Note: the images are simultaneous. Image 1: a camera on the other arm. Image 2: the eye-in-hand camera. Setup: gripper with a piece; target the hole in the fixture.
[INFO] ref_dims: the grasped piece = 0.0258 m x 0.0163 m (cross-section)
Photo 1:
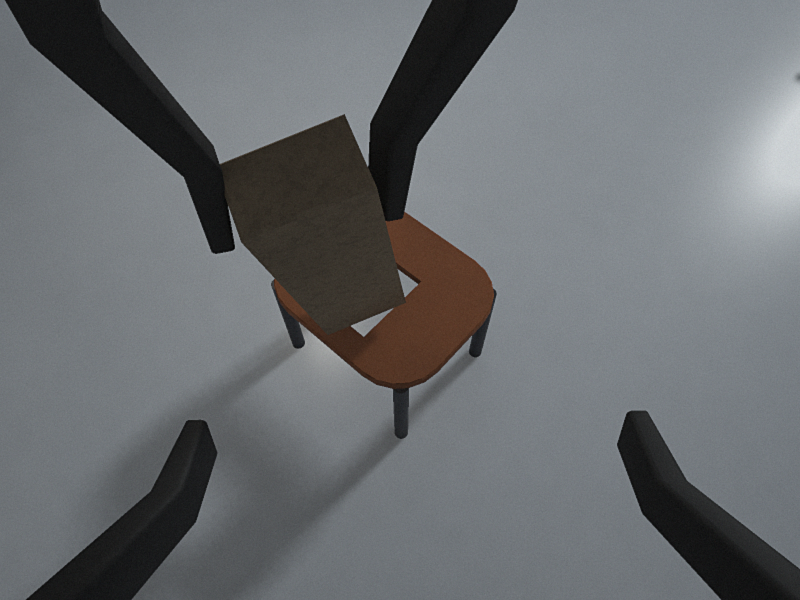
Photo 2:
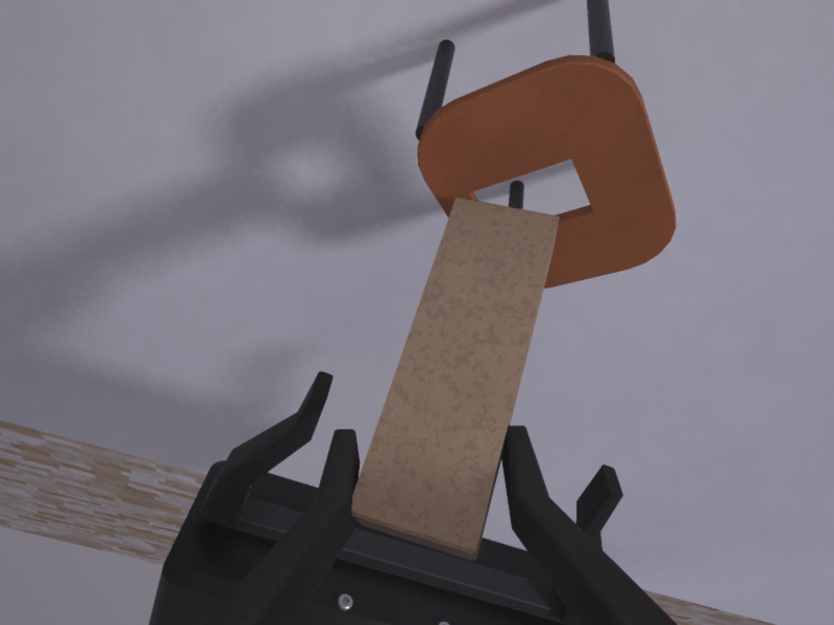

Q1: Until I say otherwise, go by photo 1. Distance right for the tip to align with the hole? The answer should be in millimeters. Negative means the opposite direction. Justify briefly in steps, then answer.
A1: Tip at [357, 295], hole at [373, 292]
Gap along the axis ≈ 5.7 mm
Pushed straight in, it lands at [359, 305]
Its miss has a component of 15.3 px left
Scale that way ≈ 3.13 px/mm
Offset = 15.3 / 3.13 = 4.9 mm
Answer: 4.9
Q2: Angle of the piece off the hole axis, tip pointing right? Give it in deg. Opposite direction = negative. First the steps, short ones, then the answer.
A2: Tip at [357, 295]
50 mm back along its center line: [325, 236]
If it were straight, that would be at [343, 186]
The difference has a component of 22.3 px left
At about 4.33 px/mm, that's 22.3 / 4.33 = 5.2 mm
Its tail end leans asin(5.2 / 50) = 6° that way, so its tip points right
Answer: 6
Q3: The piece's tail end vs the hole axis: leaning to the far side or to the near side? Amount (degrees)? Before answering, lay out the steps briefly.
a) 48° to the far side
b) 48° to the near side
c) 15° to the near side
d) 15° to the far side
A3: Tip at [357, 295]
50 mm back along its center line: [325, 236]
If it were straight, that would be at [343, 186]
The difference has a component of 42.3 px to the near side
At about 3.35 px/mm, that's 42.3 / 3.35 = 12.6 mm
Its tail end leans asin(12.6 / 50) = 15° that way, so its tip points to the far side
Answer: c
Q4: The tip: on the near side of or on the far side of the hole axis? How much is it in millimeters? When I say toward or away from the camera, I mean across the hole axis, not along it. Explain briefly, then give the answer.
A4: Photo 1: tip at [357, 295], hole at [373, 292]
Photo 2: tip at [506, 224], hole at [530, 202]
Let g be the gap along the axis, d the offset away from photo 1's camera, and s the offset to the right in photo 1
s ≈ -4.9 mm
In photo 1 it looks -0.7 mm out along the axis: 0.52 g + 0.85 d + 0.02 s = -0.7
In photo 2 it looks 5.6 mm out along the axis: 0.64 g - 0.73 d + 0.24 s = 5.6
Solving: g = 5.8 mm, d = -4.2 mm
Answer: near side, 4.2 mm
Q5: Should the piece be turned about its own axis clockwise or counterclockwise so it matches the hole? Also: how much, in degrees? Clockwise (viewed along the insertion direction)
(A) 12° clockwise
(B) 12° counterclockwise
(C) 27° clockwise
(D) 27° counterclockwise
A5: D
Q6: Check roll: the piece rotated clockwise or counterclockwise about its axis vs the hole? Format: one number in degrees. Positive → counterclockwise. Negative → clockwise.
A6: -27
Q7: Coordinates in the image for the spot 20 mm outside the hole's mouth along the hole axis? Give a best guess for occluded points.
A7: [370, 256]
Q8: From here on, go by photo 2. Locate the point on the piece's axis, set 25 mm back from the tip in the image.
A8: [481, 307]
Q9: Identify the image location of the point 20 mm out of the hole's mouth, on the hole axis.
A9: [528, 257]
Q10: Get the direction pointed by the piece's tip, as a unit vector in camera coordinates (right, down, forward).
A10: [0.30, -0.86, 0.41]
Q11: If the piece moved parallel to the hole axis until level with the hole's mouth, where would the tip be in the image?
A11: [507, 209]
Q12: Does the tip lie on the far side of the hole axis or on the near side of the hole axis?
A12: far side
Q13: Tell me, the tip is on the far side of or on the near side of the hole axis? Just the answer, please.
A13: far side
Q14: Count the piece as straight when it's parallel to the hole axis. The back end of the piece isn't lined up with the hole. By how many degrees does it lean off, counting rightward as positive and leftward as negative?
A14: -10°
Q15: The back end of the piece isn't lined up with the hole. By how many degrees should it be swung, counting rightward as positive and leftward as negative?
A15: +10°
